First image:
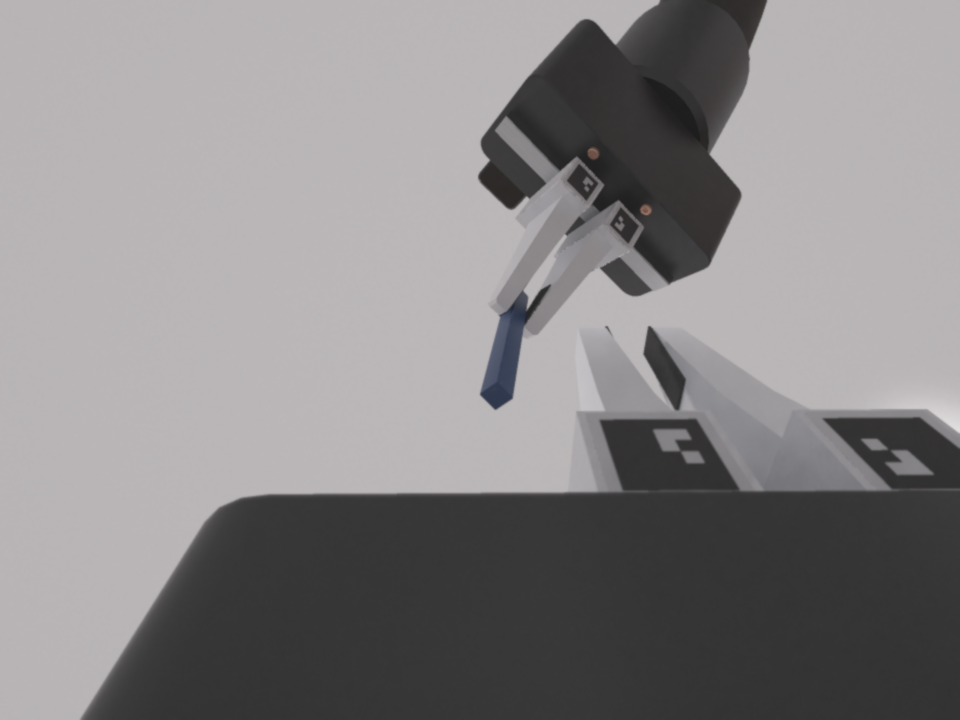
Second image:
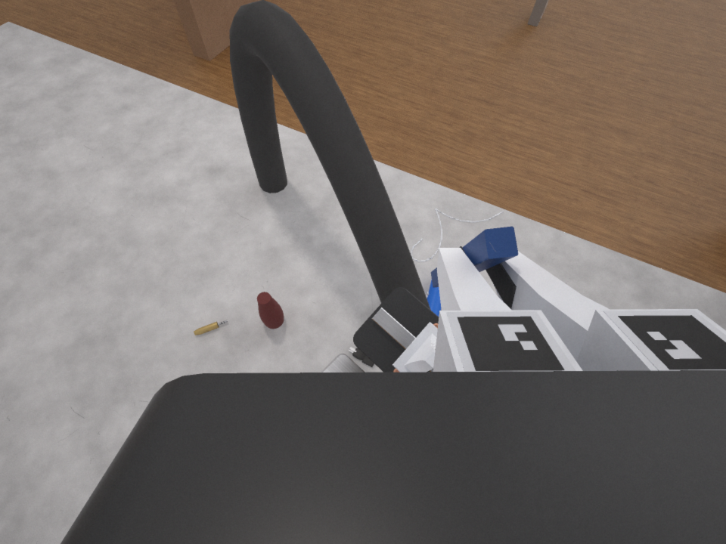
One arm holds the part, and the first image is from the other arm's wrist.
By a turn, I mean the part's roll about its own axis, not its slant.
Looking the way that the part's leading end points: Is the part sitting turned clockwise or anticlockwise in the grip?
anticlockwise
